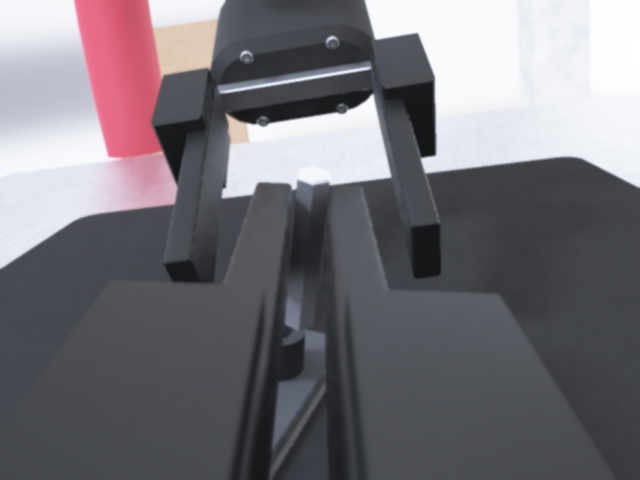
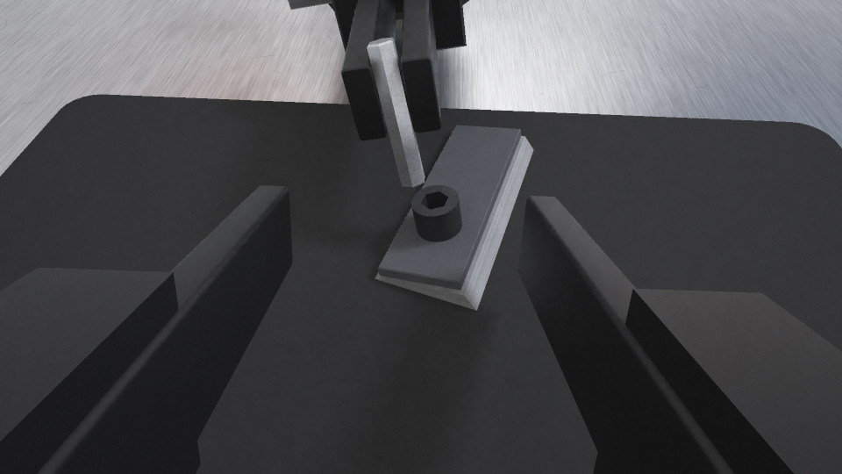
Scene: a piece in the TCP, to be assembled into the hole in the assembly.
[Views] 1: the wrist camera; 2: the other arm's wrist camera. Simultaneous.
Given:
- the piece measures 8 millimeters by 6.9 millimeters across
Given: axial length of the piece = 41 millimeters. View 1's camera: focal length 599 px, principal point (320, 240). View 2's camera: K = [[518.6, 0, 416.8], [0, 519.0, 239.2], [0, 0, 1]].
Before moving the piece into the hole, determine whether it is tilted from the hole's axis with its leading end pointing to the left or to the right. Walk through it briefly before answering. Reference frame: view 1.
Leading end at (299, 321)
30 mm back along its center line: (309, 219)
If it were straight, that would be at (302, 207)
The difference has a component of 6.5 px to the right
At about 4.44 px/mm, that's 6.5 / 4.44 = 1.5 mm
Its back end leans asin(1.5 / 30) = 3° that way, so its leading end points to the left
Answer: Left
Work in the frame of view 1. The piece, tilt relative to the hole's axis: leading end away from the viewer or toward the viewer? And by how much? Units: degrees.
Away, 12°
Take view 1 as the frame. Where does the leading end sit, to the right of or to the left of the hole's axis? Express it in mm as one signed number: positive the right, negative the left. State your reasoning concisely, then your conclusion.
Leading end at (299, 321), hole at (277, 330)
Gap along the axis ≈ 4.9 mm
Pushed straight in, it lands at (298, 338)
Its miss has a component of 21.8 px to the right
Scale that way ≈ 3.94 px/mm
Offset = 21.8 / 3.94 = 5.5 mm
Answer: 5.5
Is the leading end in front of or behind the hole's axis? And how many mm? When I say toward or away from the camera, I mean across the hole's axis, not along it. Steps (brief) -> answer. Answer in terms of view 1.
View 1: leading end at (299, 321), hole at (277, 330)
View 2: leading end at (413, 182), hole at (434, 200)
Let g be the gap along the axis, d the offset away from view 1's camera, and s the offset to the right in view 1
s ≈ 5.5 mm
In view 1 it looks 2.3 mm out along the axis: 0.86 g + 0.51 d - 0.01 s = 2.3
In view 2 it looks 6.2 mm out along the axis: 0.77 g - 0.63 d + 0.03 s = 6.2
Solving: g = 4.9 mm, d = -3.6 mm
Answer: In front, 3.6 mm
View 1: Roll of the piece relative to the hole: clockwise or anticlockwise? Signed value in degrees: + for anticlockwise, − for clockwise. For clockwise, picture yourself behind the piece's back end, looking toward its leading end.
21
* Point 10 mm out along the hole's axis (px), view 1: (277, 296)
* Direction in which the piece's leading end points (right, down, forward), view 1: [-0.09, 0.83, 0.56]
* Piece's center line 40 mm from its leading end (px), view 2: (381, 46)
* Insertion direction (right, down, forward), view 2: [0.16, 0.71, 0.68]
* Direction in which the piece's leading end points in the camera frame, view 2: [0.21, 0.83, 0.51]
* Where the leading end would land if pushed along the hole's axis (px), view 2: (416, 195)
